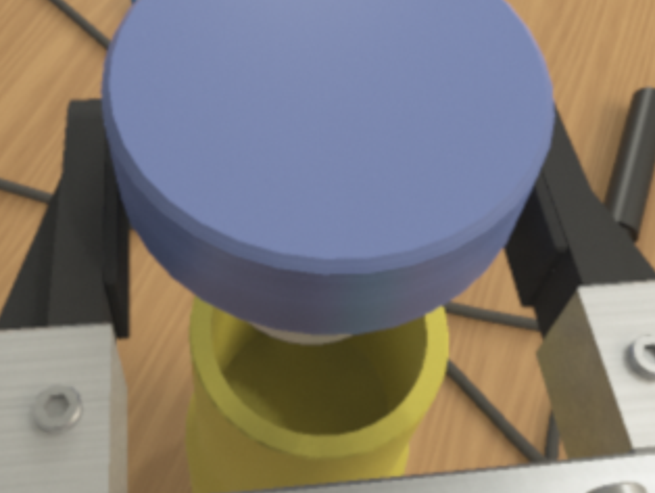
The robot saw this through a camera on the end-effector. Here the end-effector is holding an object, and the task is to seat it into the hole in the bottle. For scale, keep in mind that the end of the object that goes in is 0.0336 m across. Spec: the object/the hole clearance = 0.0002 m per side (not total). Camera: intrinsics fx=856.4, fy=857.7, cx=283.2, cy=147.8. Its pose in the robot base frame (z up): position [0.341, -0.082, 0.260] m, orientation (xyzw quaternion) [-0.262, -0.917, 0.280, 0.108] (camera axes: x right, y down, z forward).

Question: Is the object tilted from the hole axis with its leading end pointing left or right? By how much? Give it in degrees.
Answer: right, 2°

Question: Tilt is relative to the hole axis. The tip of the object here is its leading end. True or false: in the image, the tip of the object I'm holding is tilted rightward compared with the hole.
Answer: True

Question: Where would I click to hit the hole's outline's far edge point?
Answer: [336, 233]

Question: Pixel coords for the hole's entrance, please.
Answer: [319, 326]

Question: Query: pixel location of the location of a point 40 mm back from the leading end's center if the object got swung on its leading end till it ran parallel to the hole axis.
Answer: [337, 80]

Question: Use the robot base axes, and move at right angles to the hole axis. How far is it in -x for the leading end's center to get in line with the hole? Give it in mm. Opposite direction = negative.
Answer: 0.8

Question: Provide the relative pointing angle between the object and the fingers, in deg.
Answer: 89°

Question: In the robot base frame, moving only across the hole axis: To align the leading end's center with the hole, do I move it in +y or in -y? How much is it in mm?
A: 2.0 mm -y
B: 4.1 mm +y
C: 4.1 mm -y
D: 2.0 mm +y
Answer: B

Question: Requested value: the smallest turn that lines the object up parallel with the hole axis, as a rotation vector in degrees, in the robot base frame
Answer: [-2, 0, 0]

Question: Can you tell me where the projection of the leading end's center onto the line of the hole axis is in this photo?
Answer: [329, 279]

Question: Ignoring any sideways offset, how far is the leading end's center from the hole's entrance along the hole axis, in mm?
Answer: 16.4 mm

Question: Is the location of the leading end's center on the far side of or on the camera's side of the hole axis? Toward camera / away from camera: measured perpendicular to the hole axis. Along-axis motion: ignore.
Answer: far side

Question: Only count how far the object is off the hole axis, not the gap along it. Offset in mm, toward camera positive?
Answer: -2.4 mm

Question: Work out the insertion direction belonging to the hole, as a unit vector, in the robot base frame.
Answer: [0.00, 0.00, -1.00]

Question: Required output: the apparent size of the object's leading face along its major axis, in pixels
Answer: 179 px

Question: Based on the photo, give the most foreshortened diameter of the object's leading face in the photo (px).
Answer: 157 px

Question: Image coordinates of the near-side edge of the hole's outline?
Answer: [300, 433]

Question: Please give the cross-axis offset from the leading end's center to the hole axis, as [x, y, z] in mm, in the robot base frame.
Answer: [-0.8, 4.1, 0.0]

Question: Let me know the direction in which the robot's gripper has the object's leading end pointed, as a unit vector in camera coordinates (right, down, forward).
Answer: [-0.03, 0.59, 0.81]

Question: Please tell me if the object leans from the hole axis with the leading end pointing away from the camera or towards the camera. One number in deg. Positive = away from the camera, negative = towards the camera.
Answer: -1

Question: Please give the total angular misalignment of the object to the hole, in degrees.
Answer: 2°
